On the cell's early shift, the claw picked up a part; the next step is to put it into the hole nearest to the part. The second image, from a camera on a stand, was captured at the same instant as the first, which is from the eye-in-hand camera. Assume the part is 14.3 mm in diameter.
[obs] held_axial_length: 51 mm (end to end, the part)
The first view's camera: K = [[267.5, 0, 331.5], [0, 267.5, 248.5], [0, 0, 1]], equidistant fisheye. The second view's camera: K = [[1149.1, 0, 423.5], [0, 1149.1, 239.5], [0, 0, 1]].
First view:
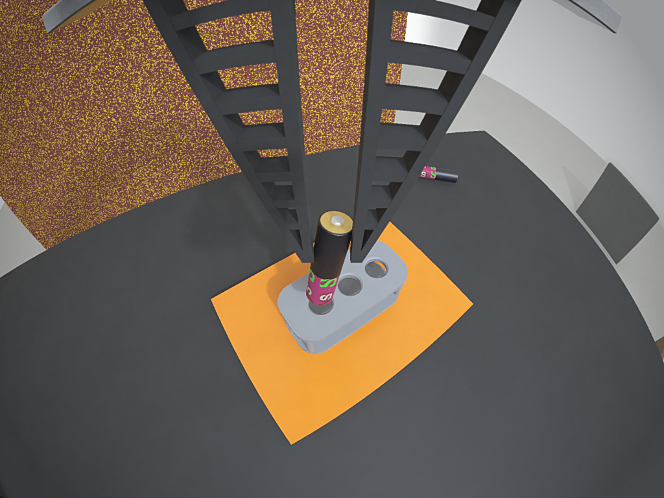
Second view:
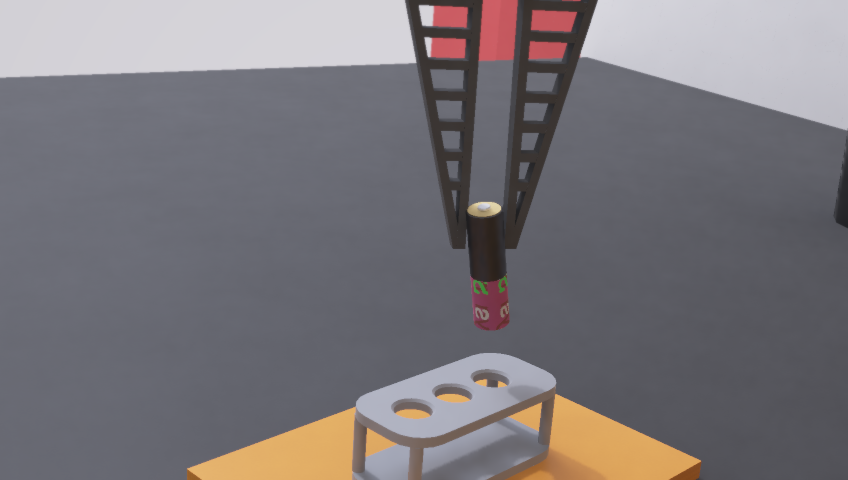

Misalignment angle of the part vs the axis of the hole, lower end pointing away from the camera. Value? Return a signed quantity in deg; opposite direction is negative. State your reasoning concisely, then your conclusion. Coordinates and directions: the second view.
If it were straight, the part would be seen about 68° from end-on
It's seen about 59° from end-on
Its upper end leans 68 - 59 = 9° nearer to the camera, so its lower end points further from the camera
So: 9
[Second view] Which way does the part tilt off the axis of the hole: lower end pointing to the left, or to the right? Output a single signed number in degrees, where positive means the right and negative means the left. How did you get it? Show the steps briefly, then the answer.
Lower end at [491, 321]
50 mm back along its center line: [484, 209]
If it were straight, that would be at [502, 202]
The difference has a component of 17.5 px to the left
At about 2.62 px/mm, that's 17.5 / 2.62 = 6.7 mm
Its upper end leans asin(6.7 / 50) = 8° that way, so its lower end points to the right
So: 8
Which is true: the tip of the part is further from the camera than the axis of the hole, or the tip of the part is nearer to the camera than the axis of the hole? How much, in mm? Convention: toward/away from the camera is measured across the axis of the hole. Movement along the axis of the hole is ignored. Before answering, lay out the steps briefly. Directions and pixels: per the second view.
The second view: lower end at [491, 321], hole at [491, 378]
The first view: lower end at [319, 293], hole at [320, 302]
Let g be the gap along the axis, d the offset away from the second view's camera, and s the offset to the right in the second view
s ≈ -1.9 mm
In the second view it looks 22.2 mm out along the axis: 0.91 g + 0.42 d = 22.2
In the first view it looks 4.4 mm out along the axis: 0.42 g - 0.85 d + 0.33 s = 4.4
Solving: g = 22.1 mm, d = 5.0 mm
So: 5.0 mm further
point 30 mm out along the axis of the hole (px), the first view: [318, 277]
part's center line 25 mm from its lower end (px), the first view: [326, 263]
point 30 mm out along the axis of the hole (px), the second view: [497, 308]
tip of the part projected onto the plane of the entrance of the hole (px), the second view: [487, 372]
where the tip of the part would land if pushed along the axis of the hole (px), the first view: [321, 310]
